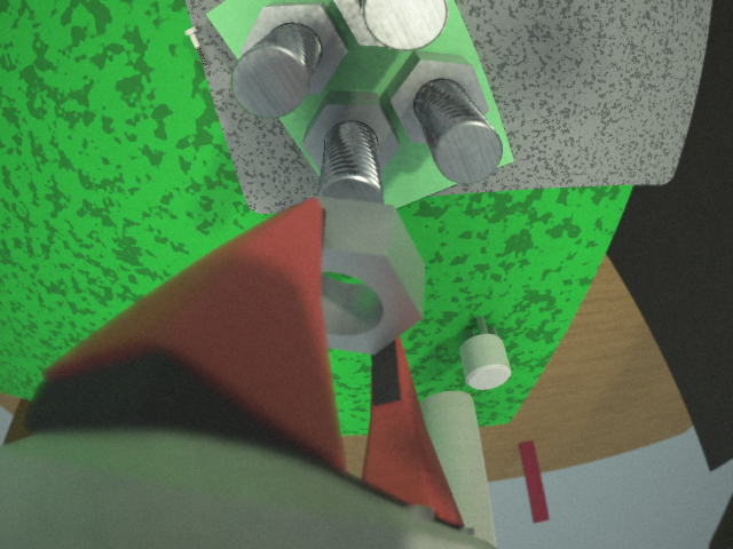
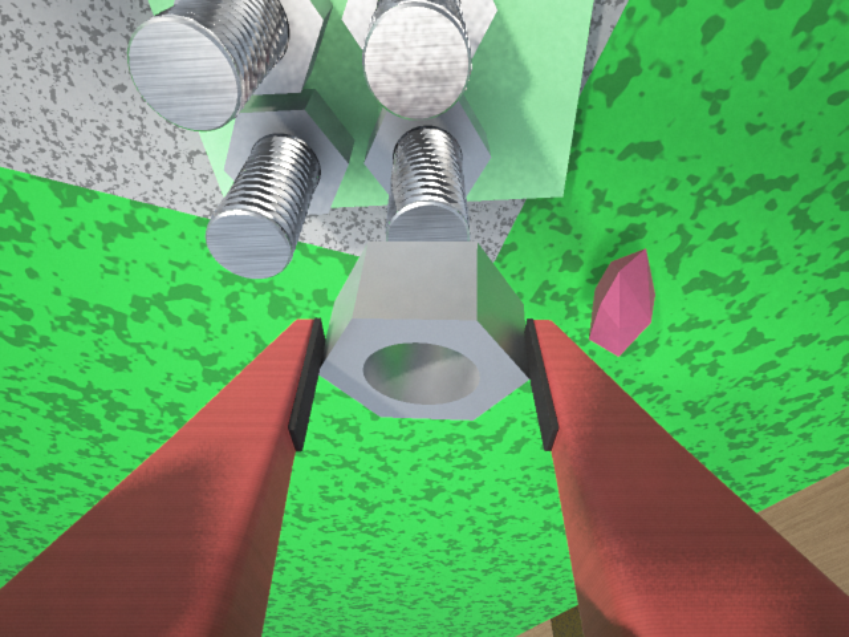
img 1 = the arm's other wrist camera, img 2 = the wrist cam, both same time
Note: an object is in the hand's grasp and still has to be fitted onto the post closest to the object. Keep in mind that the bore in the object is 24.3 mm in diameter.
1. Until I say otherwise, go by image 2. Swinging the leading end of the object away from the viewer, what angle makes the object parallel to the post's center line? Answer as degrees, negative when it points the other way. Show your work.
If it were straight, the object would be seen about 42° from end-on
It's seen about 50° from end-on
Its tail end leans 50 - 42 = 8° away from the viewer, so its leading end points toward the viewer
Answer: 8
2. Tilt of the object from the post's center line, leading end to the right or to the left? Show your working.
Leading end at [427, 301]
20 mm back along its center line: [421, 374]
If it were straight, that would be at [428, 367]
The difference has a component of 6.9 px to the left
At about 4.85 px/mm, that's 6.9 / 4.85 = 1.4 mm
Its tail end leans asin(1.4 / 20) = 4° that way, so its leading end points to the right
Answer: Right
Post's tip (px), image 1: [350, 205]
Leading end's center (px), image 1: [349, 254]
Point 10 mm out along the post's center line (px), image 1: [349, 223]
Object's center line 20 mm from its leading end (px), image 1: [336, 305]
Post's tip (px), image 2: [427, 240]
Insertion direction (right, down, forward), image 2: [-0.01, -0.68, 0.73]
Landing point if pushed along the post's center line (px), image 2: [427, 239]
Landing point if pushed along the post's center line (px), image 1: [350, 205]
